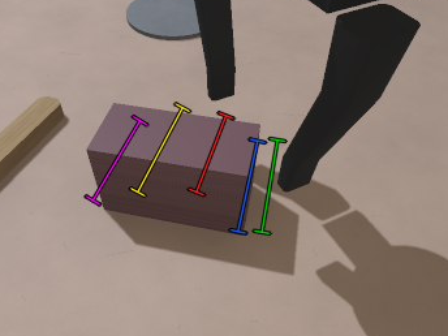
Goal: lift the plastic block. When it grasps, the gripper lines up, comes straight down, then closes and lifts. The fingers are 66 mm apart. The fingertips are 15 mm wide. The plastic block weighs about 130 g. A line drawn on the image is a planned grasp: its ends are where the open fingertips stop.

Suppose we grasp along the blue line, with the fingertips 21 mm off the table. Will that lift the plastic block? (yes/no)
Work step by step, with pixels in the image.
Open fingertips: [238, 231] and [257, 140]
Way in: clear.
The fingers overlap it by 28 mm from their tips.
Width at the pads: 36 mm
Once gripped, the pads press on it head-on.
Weight: about 130 g
Center of mass: [178, 169], 38 mm horizontally from the middle of where it's gripped
The pads can hold that.
Answer: yes
